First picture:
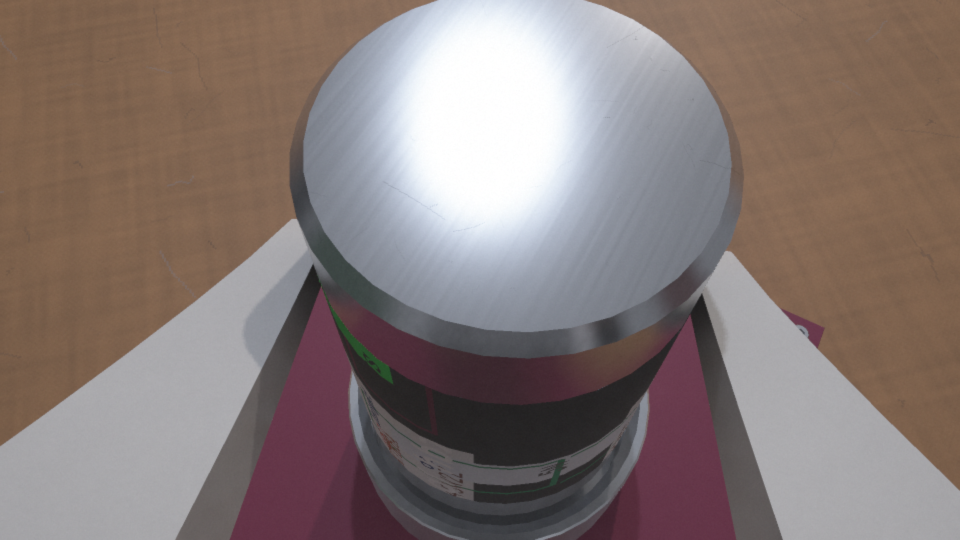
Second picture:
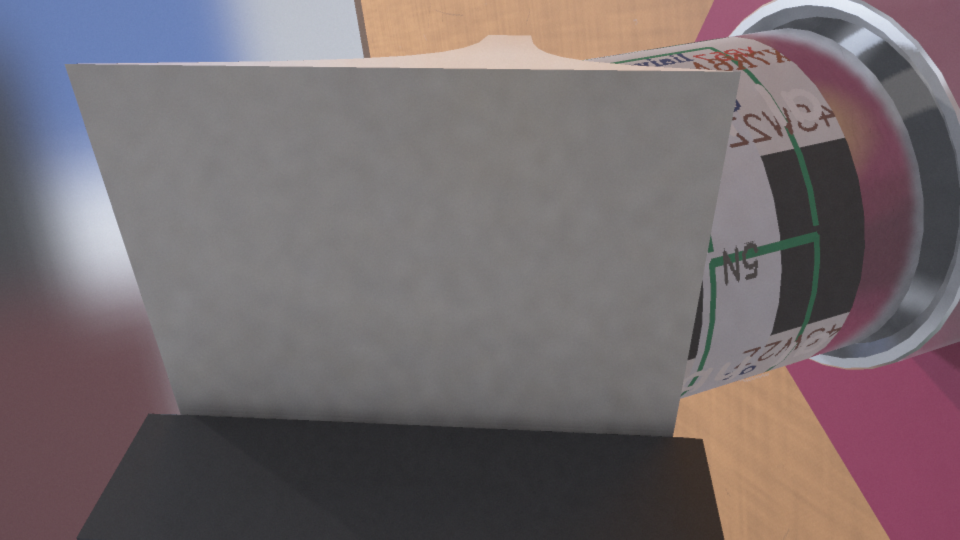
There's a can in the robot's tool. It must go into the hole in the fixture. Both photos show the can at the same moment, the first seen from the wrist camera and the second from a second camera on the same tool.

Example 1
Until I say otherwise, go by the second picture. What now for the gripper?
It's lined up and straight, so guide it straight in.
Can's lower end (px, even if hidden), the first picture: [497, 385]
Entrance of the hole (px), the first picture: [498, 387]
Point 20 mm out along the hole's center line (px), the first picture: [501, 350]
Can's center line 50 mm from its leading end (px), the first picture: [506, 268]
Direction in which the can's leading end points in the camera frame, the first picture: [0.00, 0.49, 0.87]
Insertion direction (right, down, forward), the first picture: [0.00, 0.49, 0.87]
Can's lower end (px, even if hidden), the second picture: [795, 191]
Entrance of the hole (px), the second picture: [802, 188]
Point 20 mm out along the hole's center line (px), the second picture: [702, 211]
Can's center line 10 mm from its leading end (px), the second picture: [745, 203]
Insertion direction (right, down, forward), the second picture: [0.93, -0.22, 0.29]
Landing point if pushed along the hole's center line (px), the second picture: [802, 189]
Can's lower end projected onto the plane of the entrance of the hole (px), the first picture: [497, 387]
